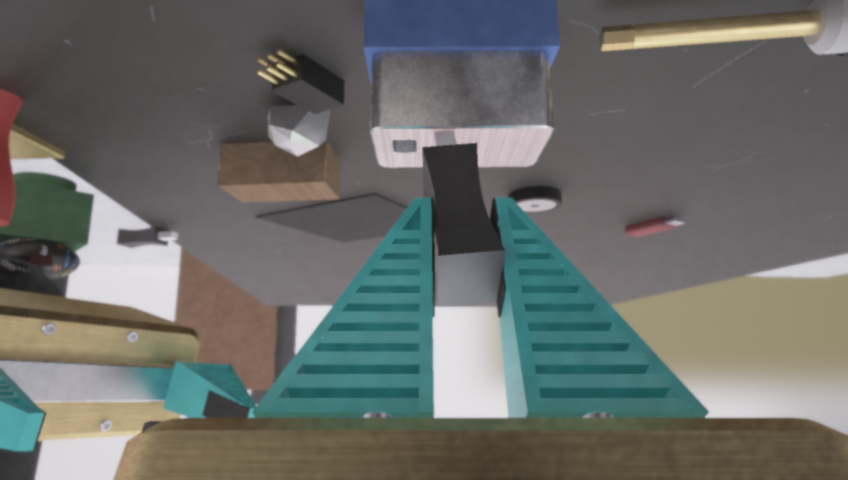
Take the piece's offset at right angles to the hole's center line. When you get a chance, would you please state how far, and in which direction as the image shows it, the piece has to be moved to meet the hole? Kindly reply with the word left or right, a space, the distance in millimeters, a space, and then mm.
left 11.7 mm
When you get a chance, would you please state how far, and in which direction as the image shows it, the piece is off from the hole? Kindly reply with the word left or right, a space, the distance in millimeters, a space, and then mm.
right 11.7 mm
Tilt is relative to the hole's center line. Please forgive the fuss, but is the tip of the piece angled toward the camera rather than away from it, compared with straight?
No
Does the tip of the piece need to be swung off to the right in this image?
Yes.
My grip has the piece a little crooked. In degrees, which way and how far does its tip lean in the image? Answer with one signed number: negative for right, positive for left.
5°
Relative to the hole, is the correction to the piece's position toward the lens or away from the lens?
Away from the lens
